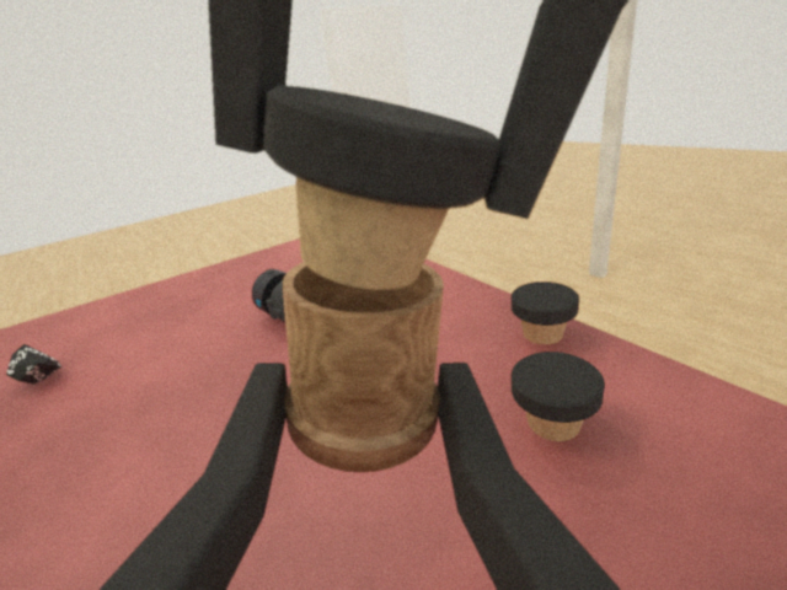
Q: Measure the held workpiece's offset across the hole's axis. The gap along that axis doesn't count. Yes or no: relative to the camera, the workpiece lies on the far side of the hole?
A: No
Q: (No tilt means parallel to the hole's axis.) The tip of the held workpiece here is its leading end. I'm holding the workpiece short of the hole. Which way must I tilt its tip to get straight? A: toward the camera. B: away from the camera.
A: A
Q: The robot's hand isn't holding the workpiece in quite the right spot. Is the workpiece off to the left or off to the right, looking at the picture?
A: It's off to the left.
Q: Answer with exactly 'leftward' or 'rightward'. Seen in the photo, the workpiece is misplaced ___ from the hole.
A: leftward
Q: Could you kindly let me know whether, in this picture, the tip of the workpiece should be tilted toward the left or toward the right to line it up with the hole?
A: The tip should be tilted toward the right.
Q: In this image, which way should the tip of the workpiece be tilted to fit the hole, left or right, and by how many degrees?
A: Right, 9 degrees
